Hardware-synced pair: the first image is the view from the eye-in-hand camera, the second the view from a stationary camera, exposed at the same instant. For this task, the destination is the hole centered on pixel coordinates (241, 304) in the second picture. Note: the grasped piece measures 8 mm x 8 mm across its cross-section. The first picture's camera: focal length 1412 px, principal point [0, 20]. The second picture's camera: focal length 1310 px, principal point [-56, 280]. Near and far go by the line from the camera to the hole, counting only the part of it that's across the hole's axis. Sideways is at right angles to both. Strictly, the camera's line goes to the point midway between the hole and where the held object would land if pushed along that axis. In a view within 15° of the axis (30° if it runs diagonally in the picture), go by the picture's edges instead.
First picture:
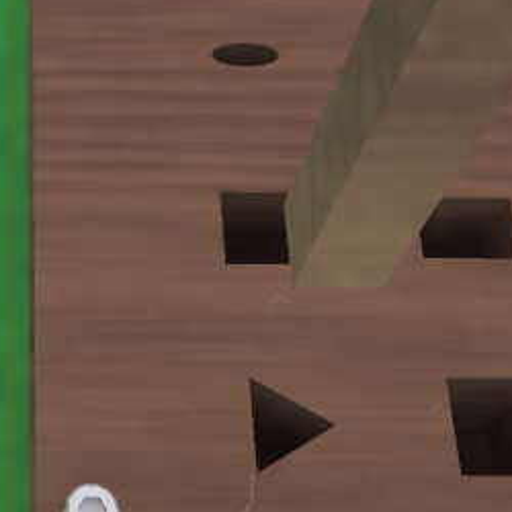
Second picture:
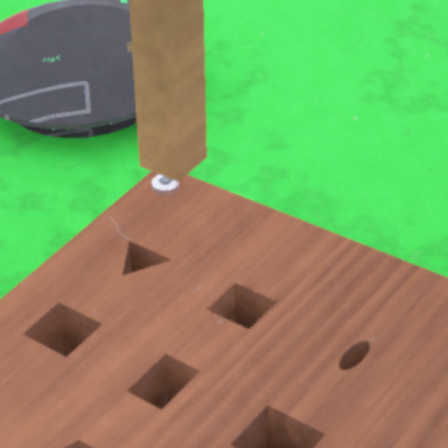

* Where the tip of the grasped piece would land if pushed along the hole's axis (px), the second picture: [178, 279]
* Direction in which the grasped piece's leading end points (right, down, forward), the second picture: [0.15, 0.74, 0.65]
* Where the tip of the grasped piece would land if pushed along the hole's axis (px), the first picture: [281, 339]
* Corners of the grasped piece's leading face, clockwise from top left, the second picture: [139, 167], [168, 143], [207, 158], [178, 183]
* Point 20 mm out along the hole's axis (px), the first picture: [294, 147]

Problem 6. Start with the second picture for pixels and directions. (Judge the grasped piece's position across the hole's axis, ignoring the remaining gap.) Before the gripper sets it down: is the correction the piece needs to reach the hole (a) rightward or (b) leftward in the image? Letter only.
a
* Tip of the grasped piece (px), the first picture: [331, 246]
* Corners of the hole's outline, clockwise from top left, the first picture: [220, 190], [296, 191], [304, 263], [226, 262]
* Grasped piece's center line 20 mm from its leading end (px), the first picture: [383, 149]
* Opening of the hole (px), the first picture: [261, 226]
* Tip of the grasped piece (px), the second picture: [173, 162]
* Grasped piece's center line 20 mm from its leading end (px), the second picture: [169, 61]
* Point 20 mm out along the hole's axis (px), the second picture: [242, 215]

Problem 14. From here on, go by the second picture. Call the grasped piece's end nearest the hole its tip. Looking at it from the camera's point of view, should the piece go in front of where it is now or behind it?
front
